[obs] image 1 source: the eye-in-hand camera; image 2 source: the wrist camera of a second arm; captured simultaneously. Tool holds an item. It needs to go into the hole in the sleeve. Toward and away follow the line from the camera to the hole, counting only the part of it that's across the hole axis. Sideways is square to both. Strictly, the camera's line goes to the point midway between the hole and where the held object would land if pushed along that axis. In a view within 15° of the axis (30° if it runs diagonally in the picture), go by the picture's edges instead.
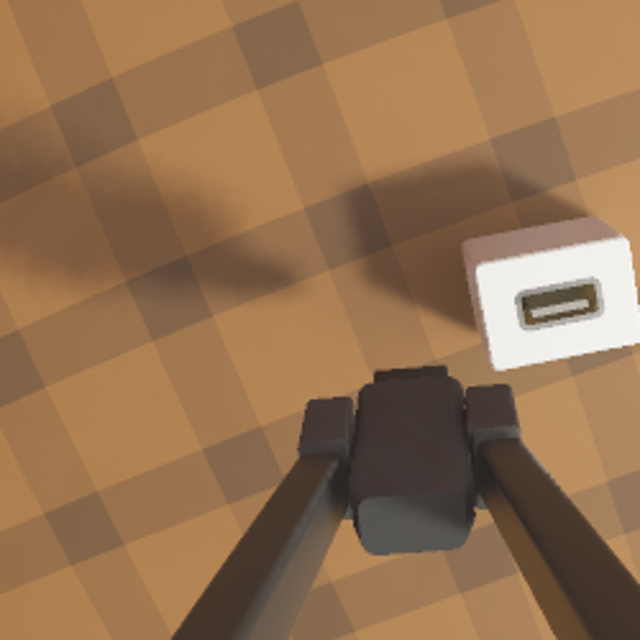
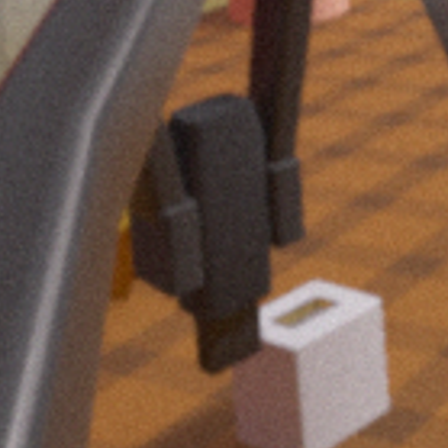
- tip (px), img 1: (411, 379)
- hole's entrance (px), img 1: (560, 304)
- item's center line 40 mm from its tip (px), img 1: (412, 490)
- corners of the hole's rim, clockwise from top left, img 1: (520, 296), (594, 282), (599, 311), (525, 326)
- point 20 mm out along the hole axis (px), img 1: (582, 334)
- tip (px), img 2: (231, 360)
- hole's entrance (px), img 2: (305, 312)
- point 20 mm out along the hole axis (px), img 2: (297, 216)
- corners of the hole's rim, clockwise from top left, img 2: (273, 321), (317, 298), (335, 303), (292, 327)
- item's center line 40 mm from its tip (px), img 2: (214, 156)
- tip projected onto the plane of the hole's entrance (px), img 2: (232, 374)
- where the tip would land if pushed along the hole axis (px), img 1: (410, 375)

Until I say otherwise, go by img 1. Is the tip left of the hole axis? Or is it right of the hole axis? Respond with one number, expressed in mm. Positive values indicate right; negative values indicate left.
-27.5

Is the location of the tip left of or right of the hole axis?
left

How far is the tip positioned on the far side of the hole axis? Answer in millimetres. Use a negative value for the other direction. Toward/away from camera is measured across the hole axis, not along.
+1.4

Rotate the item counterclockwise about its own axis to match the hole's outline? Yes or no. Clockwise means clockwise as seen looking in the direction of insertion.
yes

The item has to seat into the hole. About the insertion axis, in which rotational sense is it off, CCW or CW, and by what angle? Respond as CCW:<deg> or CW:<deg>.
CW:7

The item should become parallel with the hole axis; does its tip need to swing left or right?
left

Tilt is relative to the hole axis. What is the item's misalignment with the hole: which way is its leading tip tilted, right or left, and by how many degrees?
Right, 4 degrees

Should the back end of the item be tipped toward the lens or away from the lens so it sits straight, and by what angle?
Toward the lens, 4°

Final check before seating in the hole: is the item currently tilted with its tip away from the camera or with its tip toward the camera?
It is tilted with its tip 4° toward the camera.

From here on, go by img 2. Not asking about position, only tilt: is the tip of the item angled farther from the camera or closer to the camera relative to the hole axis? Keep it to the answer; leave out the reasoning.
farther

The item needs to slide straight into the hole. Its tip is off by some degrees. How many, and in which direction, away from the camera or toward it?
6 degrees, away from the camera.
